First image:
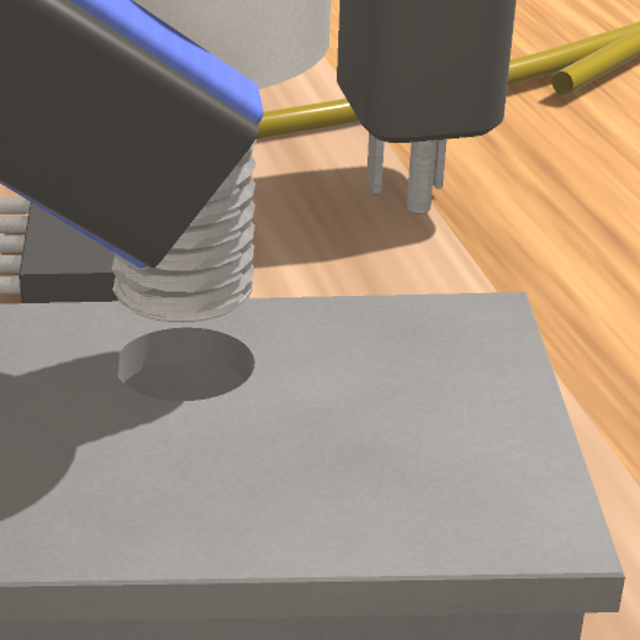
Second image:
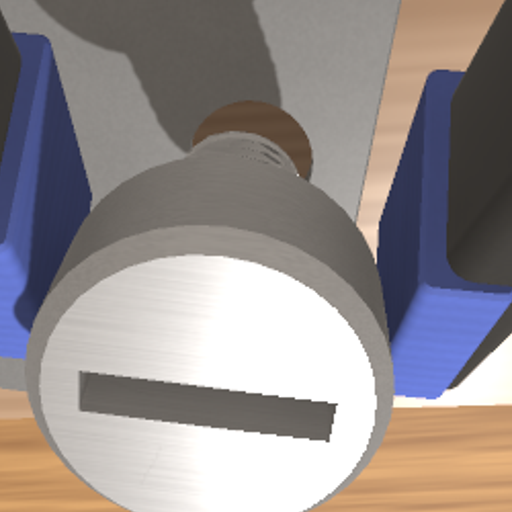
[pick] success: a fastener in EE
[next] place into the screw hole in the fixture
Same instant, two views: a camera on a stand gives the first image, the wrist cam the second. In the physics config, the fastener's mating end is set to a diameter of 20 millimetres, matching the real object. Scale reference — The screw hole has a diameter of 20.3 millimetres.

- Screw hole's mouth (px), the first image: (184, 363)
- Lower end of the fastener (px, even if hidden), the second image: (238, 192)
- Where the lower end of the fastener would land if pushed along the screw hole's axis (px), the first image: (184, 367)
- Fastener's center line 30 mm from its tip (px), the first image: (179, 83)
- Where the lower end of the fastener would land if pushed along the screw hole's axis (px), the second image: (243, 162)
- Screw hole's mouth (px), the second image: (250, 163)
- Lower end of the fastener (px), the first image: (183, 290)
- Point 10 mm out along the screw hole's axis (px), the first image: (183, 302)
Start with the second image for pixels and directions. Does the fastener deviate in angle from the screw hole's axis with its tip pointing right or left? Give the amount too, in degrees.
0°
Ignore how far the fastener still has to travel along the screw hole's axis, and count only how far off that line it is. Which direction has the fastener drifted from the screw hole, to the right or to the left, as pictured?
It has drifted to the left.
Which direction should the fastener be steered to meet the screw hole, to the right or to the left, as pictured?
It should be steered to the right.
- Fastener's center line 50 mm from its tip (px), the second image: (210, 378)
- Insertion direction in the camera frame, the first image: [0.04, 0.80, 0.60]
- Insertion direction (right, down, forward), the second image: [0.08, -0.57, 0.82]
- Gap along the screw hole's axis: 12.6 mm
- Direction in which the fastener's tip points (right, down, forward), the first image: [0.04, 0.80, 0.60]
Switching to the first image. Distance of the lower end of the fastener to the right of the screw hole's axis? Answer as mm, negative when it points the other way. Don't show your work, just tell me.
0.0
